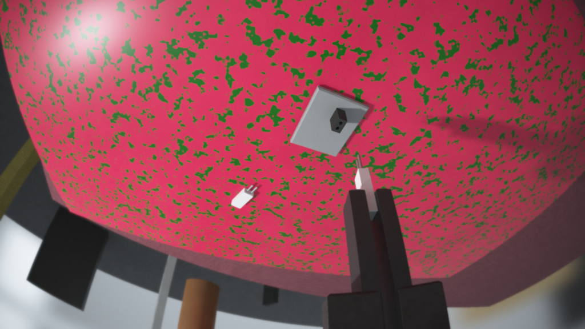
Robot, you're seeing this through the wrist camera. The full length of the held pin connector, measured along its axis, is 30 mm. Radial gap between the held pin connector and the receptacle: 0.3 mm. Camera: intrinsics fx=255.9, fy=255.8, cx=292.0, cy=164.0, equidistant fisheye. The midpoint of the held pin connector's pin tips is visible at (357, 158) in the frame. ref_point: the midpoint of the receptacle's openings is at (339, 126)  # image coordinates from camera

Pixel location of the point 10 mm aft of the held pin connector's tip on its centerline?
(361, 175)
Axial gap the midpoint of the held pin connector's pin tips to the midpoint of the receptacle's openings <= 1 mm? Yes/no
no
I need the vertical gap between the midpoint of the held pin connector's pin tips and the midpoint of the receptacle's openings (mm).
21.9
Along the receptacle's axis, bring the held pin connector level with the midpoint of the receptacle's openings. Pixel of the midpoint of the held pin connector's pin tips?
(351, 128)
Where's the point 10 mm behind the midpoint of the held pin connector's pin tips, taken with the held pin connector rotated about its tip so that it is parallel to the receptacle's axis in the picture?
(361, 174)
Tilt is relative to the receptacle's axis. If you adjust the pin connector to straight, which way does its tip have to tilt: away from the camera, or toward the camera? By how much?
Away from the camera, 5 degrees
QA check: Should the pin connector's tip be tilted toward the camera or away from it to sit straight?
The tip should be tilted 5° away from the camera.
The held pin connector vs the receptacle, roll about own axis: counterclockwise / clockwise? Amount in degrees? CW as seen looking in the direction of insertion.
Hard to tell from this view: somewhere between 4° clockwise and 27° counterclockwise. I'd look again from closer, or from another side.
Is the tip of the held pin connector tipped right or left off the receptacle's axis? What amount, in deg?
0°
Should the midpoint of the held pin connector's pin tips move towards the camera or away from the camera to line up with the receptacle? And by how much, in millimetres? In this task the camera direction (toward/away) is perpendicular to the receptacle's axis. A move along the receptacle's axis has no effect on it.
3.5 mm towards
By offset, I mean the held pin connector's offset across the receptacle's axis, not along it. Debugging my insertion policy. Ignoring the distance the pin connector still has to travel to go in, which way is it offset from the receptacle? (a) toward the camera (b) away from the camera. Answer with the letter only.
b
